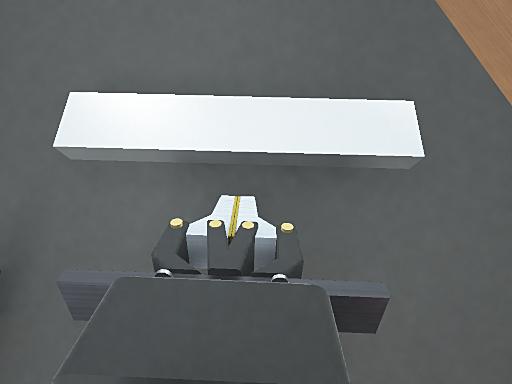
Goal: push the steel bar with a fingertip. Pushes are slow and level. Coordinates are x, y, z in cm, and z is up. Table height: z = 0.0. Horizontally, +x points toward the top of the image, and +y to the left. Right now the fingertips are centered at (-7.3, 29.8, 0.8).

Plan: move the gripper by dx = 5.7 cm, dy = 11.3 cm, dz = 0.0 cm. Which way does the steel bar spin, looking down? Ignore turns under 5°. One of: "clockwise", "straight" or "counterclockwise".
clockwise

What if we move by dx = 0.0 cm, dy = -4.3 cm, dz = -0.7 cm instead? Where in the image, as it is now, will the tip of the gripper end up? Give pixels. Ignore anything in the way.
(322, 215)
